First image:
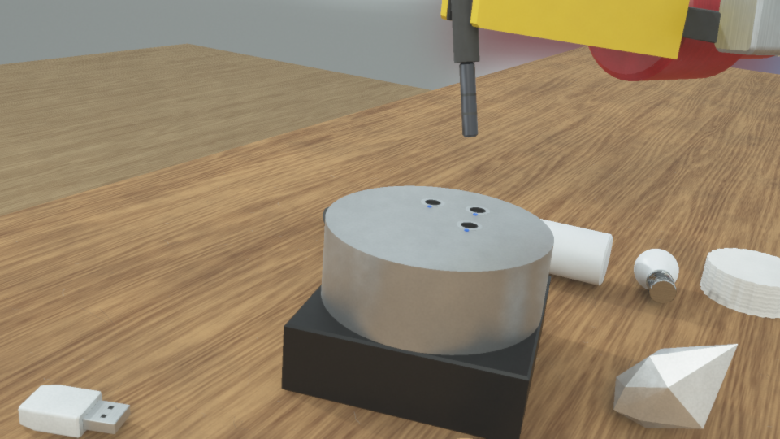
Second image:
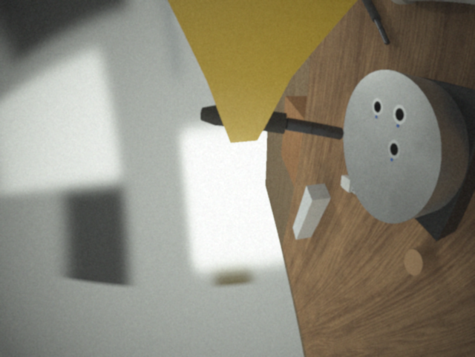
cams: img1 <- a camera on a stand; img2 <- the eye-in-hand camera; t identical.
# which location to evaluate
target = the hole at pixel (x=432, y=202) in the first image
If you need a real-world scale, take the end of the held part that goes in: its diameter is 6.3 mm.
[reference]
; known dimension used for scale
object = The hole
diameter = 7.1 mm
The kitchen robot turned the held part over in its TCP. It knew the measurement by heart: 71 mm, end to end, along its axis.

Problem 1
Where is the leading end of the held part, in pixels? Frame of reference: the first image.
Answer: [470, 136]
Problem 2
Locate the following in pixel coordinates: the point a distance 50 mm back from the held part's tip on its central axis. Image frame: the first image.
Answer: [464, 11]
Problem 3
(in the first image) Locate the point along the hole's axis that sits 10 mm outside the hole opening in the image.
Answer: [435, 181]
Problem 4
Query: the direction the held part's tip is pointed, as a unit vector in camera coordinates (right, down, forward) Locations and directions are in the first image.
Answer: [0.06, 0.99, 0.15]
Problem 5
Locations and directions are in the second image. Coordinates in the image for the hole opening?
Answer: [377, 106]
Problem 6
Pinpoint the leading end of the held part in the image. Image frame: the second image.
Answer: [342, 134]
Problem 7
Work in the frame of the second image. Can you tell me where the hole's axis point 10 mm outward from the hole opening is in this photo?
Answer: [365, 106]
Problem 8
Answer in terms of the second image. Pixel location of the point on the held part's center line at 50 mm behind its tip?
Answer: [243, 118]
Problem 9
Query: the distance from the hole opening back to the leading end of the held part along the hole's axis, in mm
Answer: 35.1 mm
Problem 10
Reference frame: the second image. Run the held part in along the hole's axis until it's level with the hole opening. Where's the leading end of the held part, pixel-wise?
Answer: [390, 133]
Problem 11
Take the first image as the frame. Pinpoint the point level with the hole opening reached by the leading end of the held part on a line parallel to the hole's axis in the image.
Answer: [460, 217]
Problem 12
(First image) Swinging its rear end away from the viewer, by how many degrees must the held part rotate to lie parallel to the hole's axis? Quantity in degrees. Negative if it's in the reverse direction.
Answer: -11
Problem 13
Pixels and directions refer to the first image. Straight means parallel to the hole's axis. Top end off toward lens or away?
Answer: away
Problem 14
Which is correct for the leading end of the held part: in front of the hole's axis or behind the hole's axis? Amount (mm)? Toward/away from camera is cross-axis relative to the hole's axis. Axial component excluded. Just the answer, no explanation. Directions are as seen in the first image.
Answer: in front, 14.7 mm
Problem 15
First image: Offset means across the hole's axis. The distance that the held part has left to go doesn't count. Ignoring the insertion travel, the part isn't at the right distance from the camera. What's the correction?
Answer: Move it farther from the camera.
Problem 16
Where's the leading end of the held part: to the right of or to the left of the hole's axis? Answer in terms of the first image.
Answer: right
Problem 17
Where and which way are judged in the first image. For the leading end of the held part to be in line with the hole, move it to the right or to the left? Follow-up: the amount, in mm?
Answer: left, 12.6 mm
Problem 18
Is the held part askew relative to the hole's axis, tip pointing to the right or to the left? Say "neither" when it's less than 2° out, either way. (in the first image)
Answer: right
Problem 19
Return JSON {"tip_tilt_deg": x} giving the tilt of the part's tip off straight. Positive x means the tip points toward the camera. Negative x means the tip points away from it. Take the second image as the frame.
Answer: {"tip_tilt_deg": 9}
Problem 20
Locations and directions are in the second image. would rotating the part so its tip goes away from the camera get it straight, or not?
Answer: yes
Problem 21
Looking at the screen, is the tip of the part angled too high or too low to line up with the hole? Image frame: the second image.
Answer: Too low
